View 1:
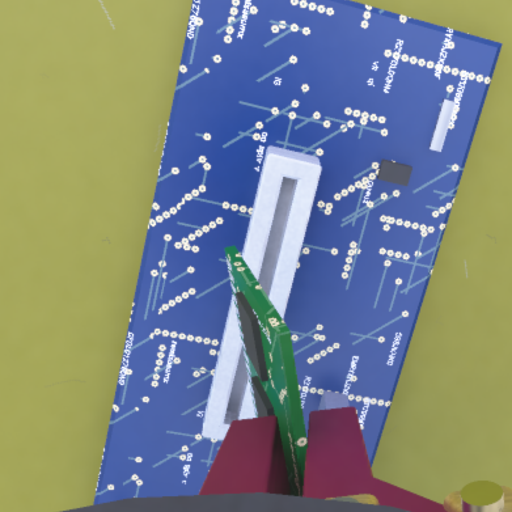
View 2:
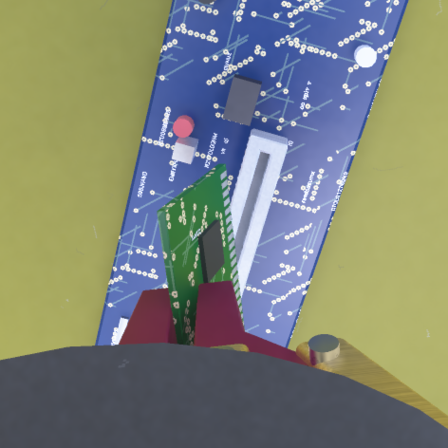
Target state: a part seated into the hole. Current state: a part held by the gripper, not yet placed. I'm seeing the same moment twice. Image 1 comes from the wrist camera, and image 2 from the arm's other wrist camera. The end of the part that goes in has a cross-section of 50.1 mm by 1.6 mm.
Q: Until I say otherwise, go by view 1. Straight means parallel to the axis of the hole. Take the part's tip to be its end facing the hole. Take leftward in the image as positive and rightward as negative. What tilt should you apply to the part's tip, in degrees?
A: -13.7°
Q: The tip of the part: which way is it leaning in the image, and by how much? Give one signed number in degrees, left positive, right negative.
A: 13.7°
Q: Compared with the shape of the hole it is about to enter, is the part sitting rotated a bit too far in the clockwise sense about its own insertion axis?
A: No
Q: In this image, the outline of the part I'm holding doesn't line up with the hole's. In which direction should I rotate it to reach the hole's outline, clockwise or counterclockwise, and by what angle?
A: Clockwise, 21.8°.
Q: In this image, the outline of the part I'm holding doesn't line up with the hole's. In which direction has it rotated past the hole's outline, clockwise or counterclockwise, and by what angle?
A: Counterclockwise, 21.8°.
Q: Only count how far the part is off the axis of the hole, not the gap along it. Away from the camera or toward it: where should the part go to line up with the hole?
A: Toward it
